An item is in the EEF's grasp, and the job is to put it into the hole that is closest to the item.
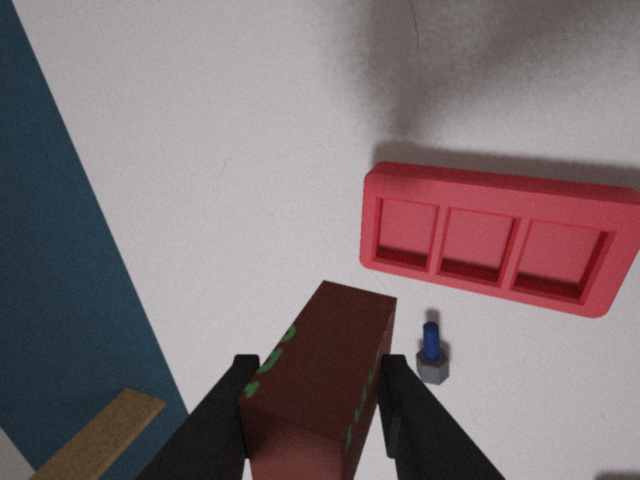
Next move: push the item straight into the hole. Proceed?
Yes. It's lined up and straight, so push it straight in.
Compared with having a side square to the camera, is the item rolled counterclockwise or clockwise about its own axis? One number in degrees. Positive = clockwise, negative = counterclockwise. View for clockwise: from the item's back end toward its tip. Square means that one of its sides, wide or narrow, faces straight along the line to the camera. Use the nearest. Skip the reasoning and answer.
-16
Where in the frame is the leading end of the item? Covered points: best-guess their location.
[357, 325]
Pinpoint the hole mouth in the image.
[402, 235]
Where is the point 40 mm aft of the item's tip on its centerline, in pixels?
[303, 436]
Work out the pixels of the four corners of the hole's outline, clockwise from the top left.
[379, 199], [435, 208], [425, 269], [374, 258]
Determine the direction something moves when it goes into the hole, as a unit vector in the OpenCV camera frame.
[0.39, -0.44, 0.81]
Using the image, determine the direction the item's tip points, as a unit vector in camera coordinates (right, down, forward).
[0.39, -0.44, 0.81]
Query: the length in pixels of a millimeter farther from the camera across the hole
1.8
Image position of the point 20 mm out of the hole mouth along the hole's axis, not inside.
[393, 254]
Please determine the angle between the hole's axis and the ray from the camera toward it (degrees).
28 degrees
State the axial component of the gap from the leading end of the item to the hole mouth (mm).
70 mm
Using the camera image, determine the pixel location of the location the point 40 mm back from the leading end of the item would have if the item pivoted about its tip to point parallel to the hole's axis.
[303, 436]
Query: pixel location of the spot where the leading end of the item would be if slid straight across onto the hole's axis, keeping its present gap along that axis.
[359, 328]
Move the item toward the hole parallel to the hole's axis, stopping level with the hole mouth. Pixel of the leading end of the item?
[401, 233]
